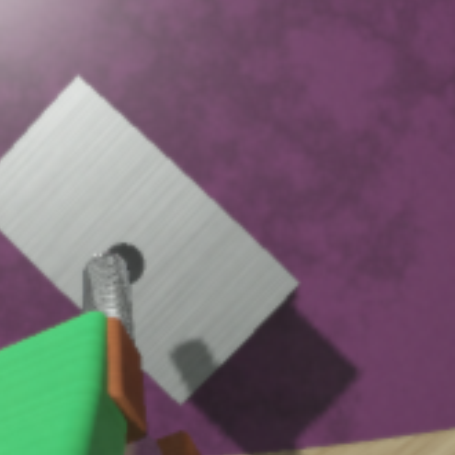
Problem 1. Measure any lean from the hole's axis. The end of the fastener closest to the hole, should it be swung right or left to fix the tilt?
It should be swung right.
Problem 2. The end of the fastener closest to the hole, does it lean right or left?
It leans left.
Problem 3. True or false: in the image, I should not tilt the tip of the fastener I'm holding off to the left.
True
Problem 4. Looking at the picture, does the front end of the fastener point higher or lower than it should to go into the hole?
higher
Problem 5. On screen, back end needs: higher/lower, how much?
Higher, 26°
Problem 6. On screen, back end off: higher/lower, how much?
Lower, 26°
